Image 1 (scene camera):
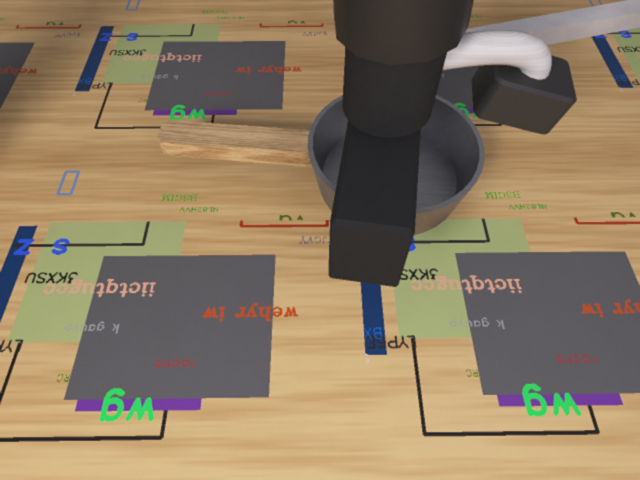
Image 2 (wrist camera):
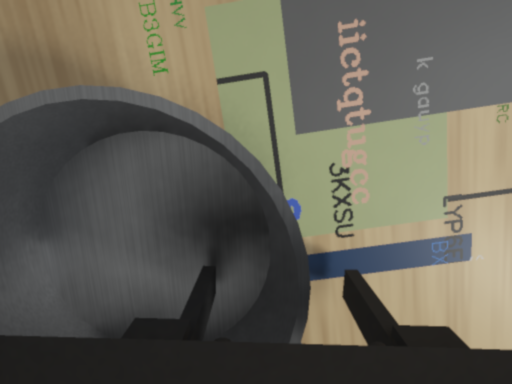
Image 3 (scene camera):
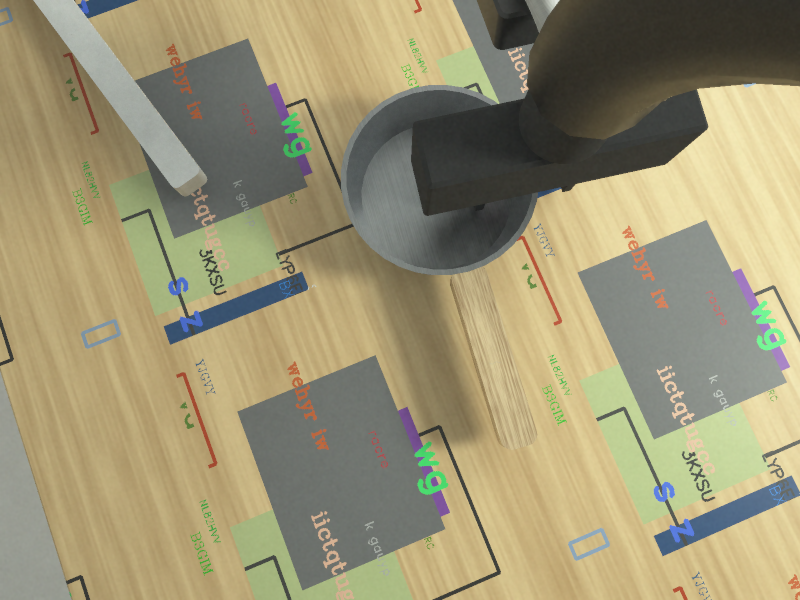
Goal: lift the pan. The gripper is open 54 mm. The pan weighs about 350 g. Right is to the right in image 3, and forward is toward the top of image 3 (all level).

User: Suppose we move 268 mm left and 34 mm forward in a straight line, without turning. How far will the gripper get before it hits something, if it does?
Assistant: About 22 mm
